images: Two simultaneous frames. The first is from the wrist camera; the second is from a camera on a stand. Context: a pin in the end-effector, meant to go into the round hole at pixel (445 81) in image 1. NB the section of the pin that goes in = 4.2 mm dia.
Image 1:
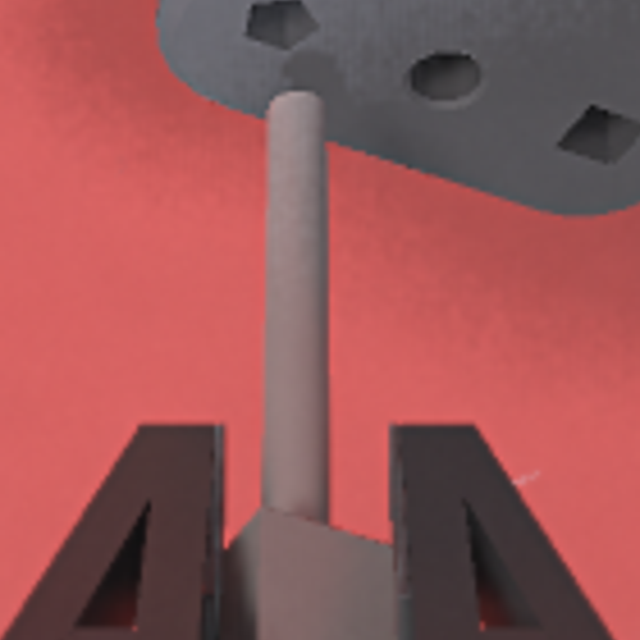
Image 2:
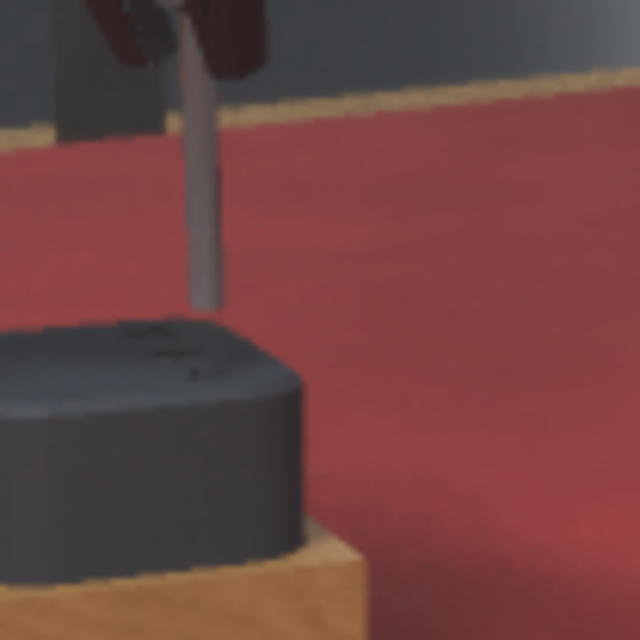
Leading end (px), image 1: [297, 110]
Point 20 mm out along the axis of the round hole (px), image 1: [464, 297]
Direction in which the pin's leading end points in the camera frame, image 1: [0.00, -0.64, 0.77]
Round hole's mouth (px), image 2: [178, 352]
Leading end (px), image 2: [207, 308]
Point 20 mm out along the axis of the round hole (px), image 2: [175, 190]
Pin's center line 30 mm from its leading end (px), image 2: [197, 57]
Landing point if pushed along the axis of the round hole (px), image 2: [208, 372]
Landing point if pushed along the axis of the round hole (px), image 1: [296, 31]
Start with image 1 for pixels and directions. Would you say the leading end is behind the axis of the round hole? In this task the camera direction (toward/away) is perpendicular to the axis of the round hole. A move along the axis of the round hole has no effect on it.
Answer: No
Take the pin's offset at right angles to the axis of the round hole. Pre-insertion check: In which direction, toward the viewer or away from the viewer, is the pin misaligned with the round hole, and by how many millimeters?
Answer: Toward the viewer, 6.2 mm
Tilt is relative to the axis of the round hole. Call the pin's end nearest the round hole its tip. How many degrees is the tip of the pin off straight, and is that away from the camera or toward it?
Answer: 2.7°, away from the camera
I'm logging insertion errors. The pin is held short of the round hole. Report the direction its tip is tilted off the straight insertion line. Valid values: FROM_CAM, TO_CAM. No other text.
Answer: FROM_CAM
